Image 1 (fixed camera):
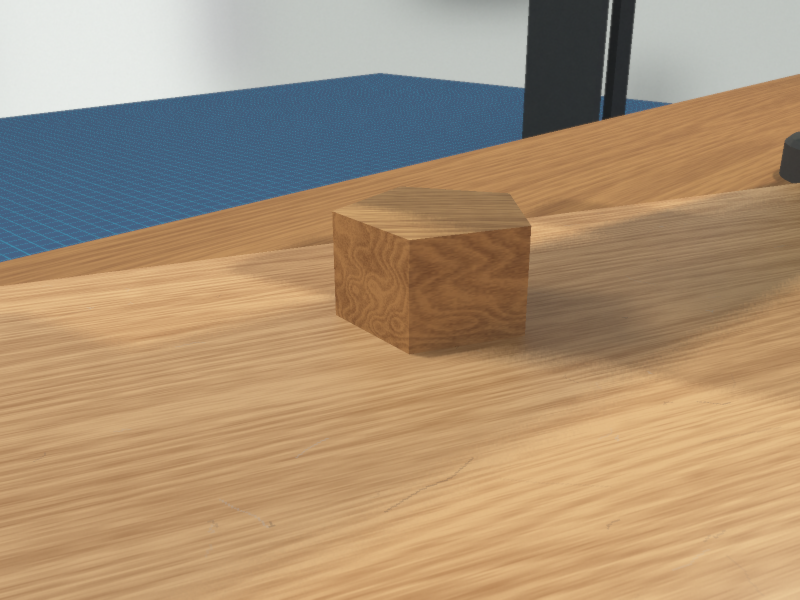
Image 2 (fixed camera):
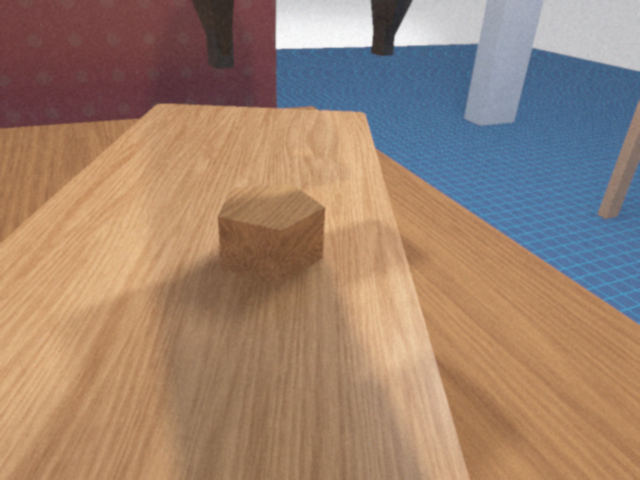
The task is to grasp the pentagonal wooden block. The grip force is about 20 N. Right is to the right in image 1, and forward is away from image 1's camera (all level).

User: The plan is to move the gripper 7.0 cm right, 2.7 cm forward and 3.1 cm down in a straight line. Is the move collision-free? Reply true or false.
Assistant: true
